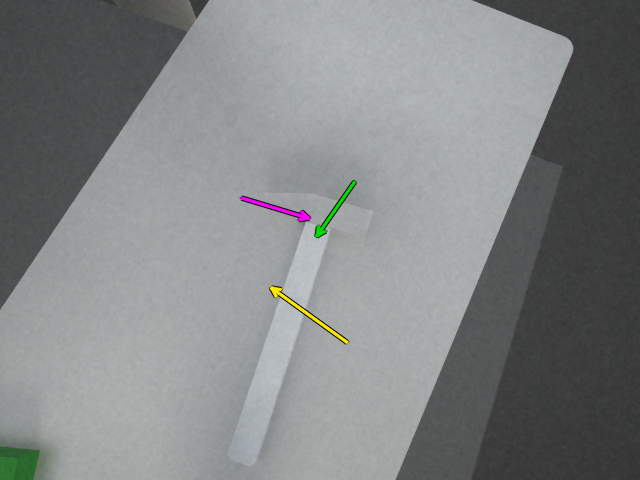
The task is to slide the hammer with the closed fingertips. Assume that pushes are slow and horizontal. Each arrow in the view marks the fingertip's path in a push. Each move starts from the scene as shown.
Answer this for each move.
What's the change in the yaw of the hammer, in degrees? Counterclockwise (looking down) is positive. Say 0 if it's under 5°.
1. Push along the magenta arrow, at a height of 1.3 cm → -20
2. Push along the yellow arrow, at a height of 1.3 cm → -31
